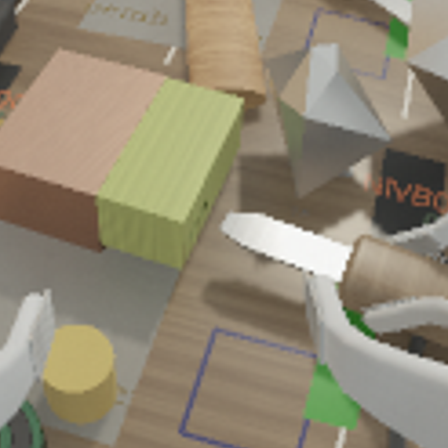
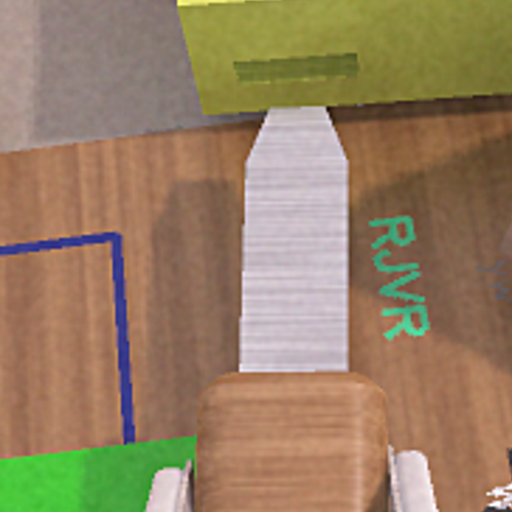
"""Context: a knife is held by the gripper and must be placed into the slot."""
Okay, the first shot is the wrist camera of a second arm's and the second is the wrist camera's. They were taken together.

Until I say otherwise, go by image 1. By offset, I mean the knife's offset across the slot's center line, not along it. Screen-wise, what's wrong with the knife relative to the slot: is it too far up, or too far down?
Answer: It's too far up on the screen.
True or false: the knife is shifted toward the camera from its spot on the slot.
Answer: True
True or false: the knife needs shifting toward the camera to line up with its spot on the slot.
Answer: False
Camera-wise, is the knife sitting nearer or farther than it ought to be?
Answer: nearer
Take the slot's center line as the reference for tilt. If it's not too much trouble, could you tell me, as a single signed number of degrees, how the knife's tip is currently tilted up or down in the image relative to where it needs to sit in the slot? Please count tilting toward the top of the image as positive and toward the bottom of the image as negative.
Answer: +3°
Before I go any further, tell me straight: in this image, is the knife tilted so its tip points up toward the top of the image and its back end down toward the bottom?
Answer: Yes
